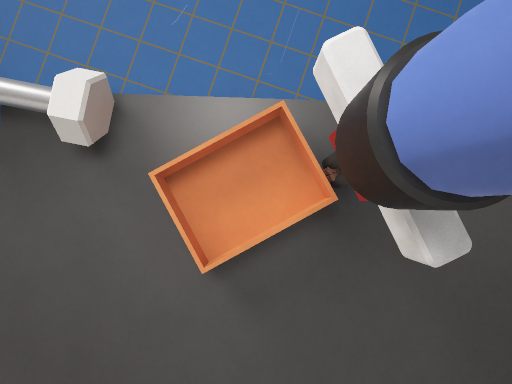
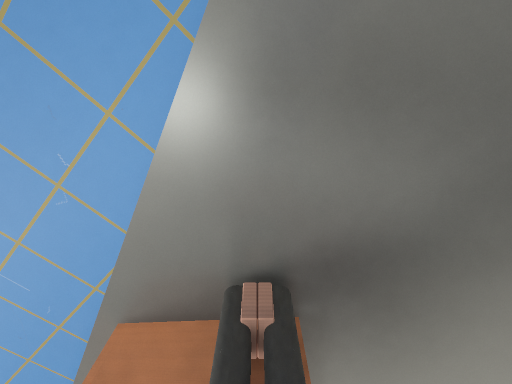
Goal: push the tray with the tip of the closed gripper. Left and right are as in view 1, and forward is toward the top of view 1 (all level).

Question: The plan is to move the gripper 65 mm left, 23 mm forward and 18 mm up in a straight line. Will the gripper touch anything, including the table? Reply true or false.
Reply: true
